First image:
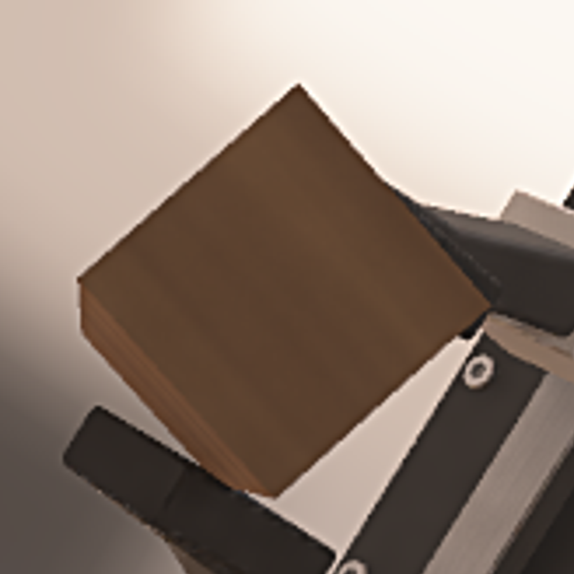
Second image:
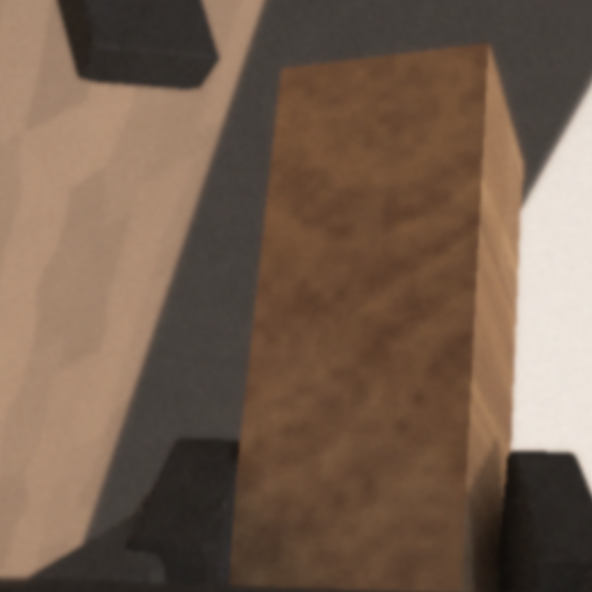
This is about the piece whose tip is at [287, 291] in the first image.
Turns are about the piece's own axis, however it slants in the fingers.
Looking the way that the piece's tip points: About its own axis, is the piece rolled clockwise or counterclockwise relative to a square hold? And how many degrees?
counterclockwise, 16 deg

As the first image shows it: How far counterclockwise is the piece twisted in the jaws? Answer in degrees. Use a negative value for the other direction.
-16

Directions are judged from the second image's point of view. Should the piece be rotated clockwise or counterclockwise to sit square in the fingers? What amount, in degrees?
clockwise, 16 deg
